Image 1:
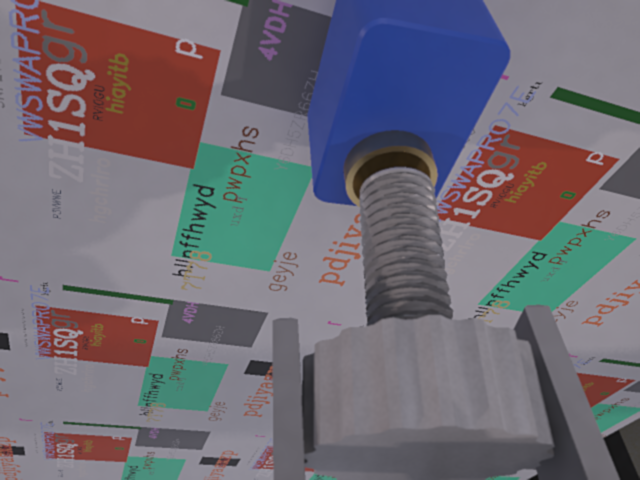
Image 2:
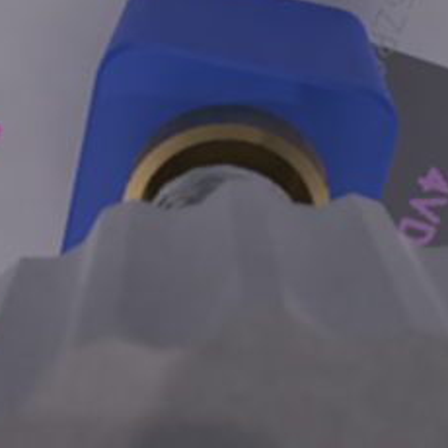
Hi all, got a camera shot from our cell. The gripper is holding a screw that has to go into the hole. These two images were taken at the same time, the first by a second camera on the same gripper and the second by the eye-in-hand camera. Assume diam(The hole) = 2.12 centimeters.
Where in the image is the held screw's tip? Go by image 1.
(396, 190)
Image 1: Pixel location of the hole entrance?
(391, 181)
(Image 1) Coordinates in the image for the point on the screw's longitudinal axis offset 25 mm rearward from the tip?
(404, 271)
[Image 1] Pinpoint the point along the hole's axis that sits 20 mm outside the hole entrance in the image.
(403, 237)
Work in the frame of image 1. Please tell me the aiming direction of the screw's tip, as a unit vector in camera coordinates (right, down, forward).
[0.00, -0.82, 0.57]
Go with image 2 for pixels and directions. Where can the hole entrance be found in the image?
(226, 222)
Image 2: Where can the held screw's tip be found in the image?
(221, 245)
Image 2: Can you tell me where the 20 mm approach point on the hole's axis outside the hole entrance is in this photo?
(221, 316)
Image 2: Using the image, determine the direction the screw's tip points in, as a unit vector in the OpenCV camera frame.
[-0.06, -0.14, 0.99]
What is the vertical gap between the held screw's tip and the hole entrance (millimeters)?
4.2 mm
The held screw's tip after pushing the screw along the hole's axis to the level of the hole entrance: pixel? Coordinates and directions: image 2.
(222, 228)
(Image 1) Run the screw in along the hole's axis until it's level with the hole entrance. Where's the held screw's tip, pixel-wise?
(393, 179)
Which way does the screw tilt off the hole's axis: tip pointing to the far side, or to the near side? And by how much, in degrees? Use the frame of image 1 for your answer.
near side, 5 degrees
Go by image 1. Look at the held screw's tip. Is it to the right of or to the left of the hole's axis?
right
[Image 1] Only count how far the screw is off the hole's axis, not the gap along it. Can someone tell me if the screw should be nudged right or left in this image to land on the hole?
It should be nudged left.
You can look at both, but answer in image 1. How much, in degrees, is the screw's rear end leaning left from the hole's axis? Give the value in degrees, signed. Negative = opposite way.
5
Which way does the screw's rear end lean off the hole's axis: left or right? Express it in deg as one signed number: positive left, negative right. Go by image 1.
5
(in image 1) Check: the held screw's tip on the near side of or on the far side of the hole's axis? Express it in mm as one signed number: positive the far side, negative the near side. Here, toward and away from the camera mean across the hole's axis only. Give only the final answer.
-0.6
